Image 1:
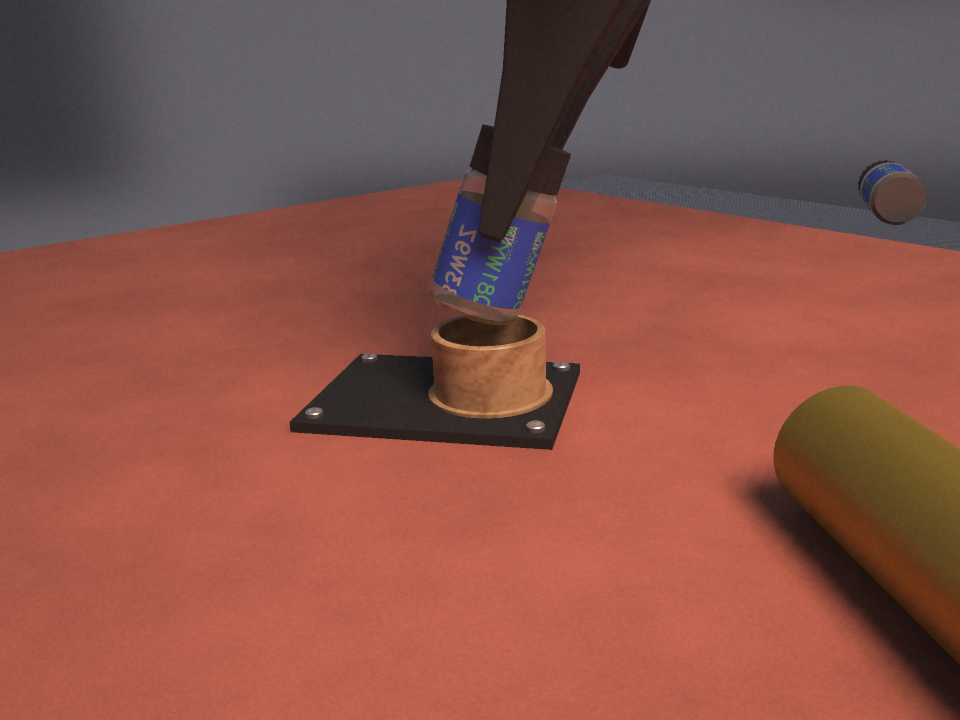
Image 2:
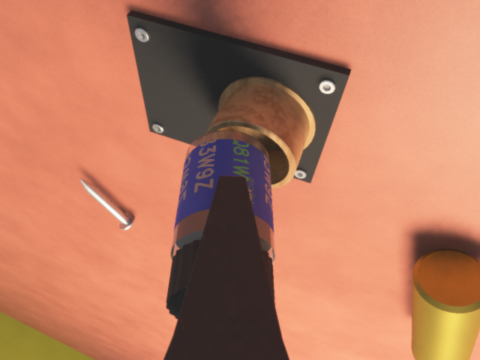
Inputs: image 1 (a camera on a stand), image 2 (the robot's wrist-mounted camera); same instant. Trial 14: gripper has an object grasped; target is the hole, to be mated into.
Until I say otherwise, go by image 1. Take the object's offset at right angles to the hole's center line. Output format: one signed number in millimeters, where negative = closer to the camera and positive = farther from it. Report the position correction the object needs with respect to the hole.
-4.5
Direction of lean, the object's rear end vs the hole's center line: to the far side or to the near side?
Far side
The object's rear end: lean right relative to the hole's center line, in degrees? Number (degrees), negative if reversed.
+20
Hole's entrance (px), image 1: (487, 329)
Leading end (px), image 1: (471, 309)
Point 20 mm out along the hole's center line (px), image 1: (485, 264)
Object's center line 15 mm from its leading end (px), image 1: (486, 262)
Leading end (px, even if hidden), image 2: (227, 158)
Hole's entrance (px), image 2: (247, 158)
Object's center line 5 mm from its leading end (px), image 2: (227, 169)
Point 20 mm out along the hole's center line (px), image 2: (227, 203)
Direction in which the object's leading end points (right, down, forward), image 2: [0.01, -0.74, 0.67]
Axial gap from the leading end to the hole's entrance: 5.2 mm
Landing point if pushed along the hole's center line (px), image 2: (233, 147)
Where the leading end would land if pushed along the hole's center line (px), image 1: (472, 325)
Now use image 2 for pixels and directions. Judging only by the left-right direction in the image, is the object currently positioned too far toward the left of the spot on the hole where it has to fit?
Yes
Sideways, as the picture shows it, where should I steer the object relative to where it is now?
Further right
